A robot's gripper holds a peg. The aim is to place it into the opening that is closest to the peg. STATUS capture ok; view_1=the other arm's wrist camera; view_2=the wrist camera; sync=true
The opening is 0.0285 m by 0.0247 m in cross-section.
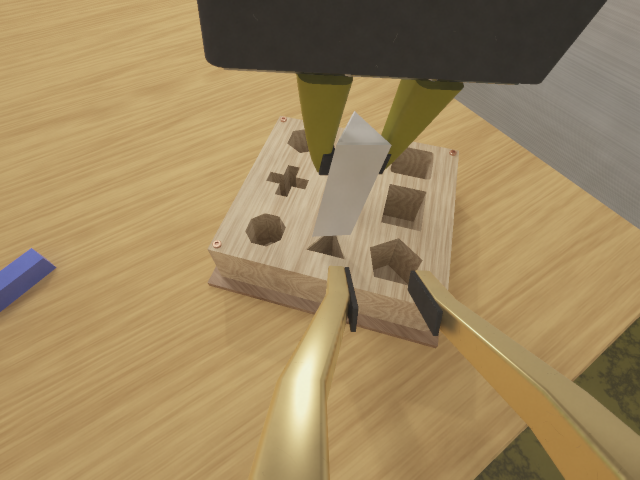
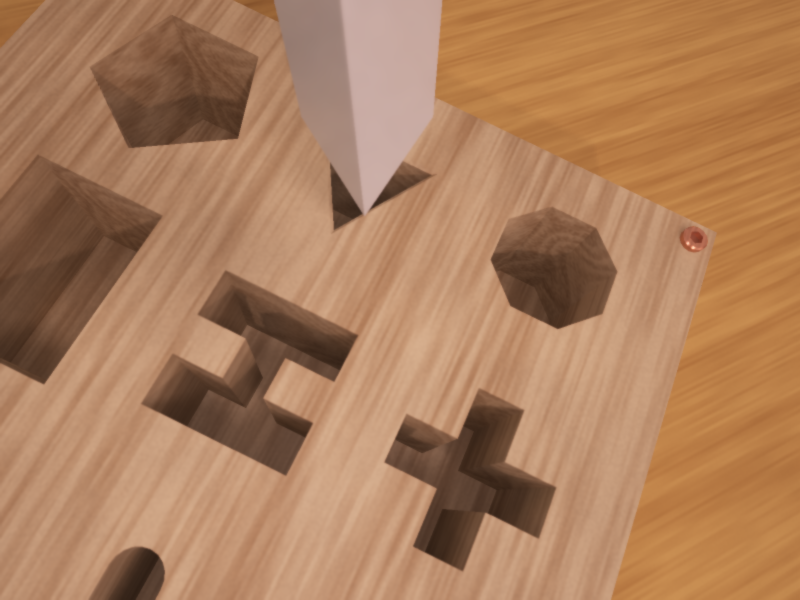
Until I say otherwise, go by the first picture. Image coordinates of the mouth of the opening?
x=328, y=244
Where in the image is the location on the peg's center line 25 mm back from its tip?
x=336, y=206
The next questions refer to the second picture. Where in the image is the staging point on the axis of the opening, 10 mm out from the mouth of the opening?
x=368, y=150
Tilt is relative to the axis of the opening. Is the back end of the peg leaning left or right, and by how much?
Left, 8°
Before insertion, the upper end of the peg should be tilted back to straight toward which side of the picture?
Right
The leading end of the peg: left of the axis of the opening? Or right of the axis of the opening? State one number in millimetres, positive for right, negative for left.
0
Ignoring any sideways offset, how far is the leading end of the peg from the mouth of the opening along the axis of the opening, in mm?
17 mm
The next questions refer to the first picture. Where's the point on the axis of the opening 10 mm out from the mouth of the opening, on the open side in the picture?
x=328, y=237
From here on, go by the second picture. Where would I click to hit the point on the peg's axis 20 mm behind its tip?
x=360, y=81
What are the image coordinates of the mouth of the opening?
x=365, y=173
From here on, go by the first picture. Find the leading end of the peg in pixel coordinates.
x=329, y=226
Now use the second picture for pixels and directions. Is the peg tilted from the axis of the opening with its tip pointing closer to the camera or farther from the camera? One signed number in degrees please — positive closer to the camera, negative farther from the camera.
3
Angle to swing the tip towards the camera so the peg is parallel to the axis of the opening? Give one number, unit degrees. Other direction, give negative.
-3
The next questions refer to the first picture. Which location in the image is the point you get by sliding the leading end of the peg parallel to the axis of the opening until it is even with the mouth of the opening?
x=328, y=239
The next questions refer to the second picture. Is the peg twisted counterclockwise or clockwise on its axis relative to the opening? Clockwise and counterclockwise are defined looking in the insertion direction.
Counterclockwise
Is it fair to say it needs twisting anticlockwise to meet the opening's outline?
No
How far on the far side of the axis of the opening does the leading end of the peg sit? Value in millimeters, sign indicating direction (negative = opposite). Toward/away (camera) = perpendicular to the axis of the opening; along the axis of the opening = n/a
-5
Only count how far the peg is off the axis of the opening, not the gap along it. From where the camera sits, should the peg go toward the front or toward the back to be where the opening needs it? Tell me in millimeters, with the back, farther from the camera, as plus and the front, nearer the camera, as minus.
+5 mm
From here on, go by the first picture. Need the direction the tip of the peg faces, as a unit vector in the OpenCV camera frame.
[-0.16, 0.50, 0.85]
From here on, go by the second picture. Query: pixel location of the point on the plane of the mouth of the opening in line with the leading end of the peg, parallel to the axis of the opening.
x=360, y=190
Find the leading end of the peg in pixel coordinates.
x=366, y=150
